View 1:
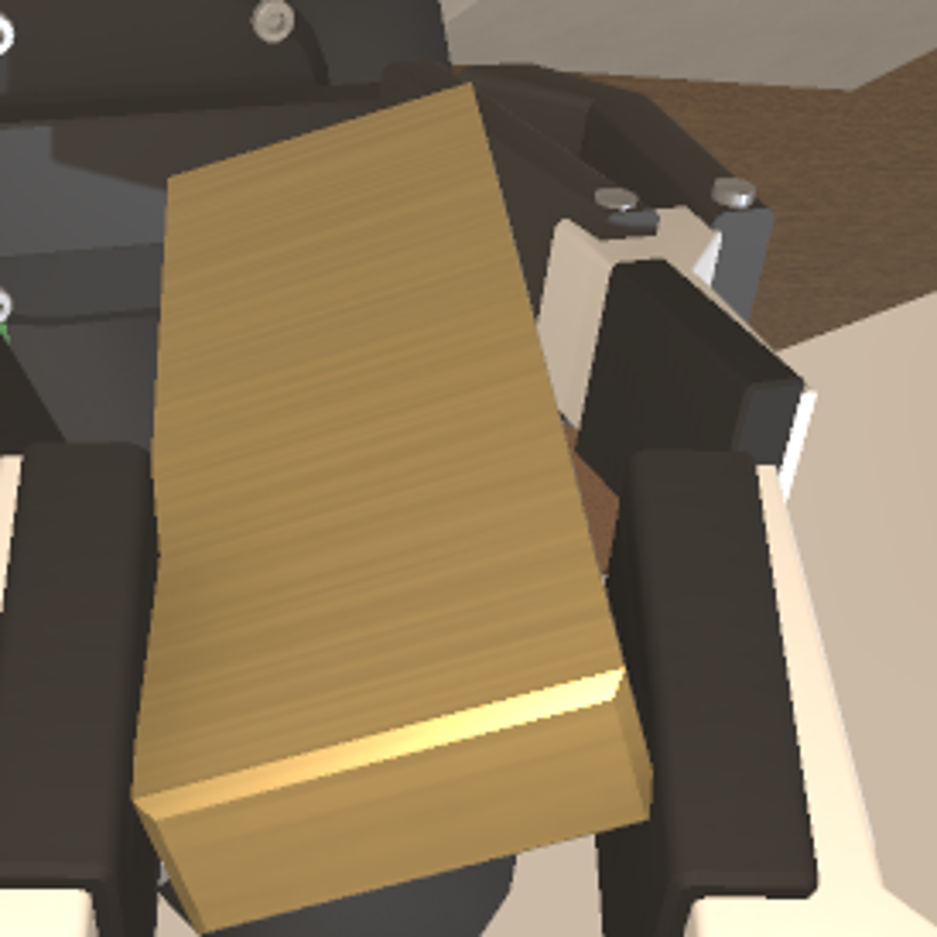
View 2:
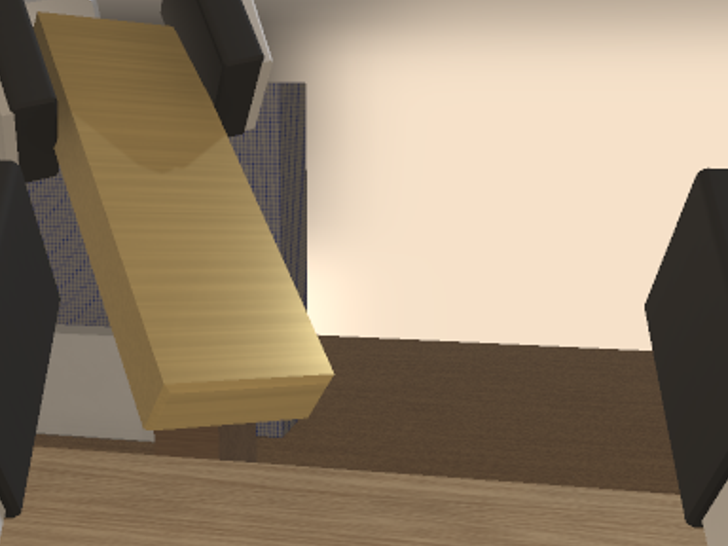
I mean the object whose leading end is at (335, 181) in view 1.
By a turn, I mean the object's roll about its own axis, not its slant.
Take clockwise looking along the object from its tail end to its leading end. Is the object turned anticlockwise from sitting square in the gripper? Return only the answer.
yes

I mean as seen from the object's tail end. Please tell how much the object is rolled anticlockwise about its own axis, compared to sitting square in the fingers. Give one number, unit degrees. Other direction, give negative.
18
